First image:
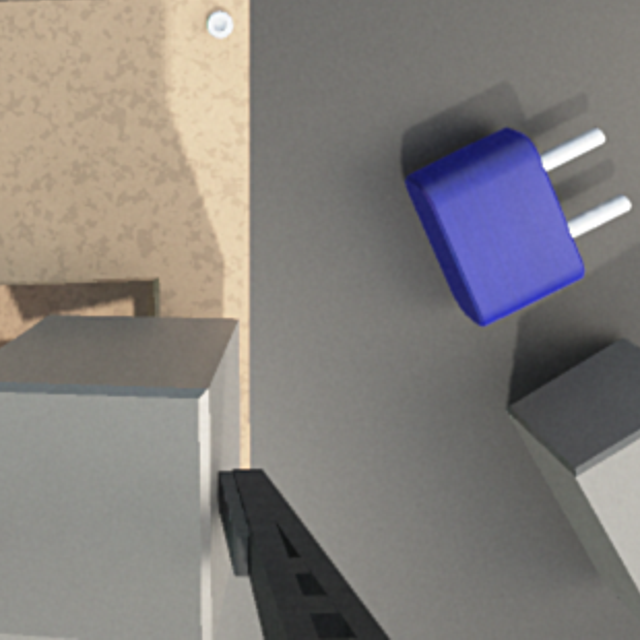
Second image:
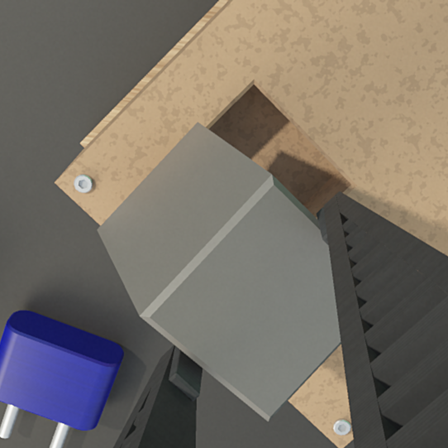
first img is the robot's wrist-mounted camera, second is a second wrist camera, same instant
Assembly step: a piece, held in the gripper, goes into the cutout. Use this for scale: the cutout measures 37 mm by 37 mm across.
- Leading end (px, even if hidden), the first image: (144,411)
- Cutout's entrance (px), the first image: (62,374)
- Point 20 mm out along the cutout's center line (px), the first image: (62,418)
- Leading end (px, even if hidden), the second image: (197,221)
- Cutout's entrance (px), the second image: (253,184)
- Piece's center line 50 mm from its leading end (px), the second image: (252,283)
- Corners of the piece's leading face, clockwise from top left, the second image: (196,127), (286,215), (198,309), (103,227)
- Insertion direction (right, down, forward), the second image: [-0.01, -0.30, 0.95]
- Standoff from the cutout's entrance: 8.4 mm
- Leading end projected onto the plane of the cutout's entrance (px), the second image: (199,212)
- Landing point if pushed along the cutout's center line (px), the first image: (142,392)
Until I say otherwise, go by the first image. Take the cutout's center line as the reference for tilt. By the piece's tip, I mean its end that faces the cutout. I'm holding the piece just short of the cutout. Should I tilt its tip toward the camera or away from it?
Toward the camera.
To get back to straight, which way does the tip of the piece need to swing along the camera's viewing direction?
Toward the camera
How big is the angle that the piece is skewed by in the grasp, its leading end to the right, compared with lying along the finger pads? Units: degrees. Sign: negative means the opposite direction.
12
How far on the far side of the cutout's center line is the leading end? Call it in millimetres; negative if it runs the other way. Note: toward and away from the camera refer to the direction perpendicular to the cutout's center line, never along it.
5.1
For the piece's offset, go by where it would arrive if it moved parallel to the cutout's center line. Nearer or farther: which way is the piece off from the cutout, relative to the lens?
Farther
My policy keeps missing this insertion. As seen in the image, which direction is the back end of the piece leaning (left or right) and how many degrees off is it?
Left, 11 degrees
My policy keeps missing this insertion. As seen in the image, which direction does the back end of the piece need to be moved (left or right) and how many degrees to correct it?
Right, 11 degrees
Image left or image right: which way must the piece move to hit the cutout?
Image left
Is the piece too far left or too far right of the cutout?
right
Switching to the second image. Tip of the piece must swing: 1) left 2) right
2
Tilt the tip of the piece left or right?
Right
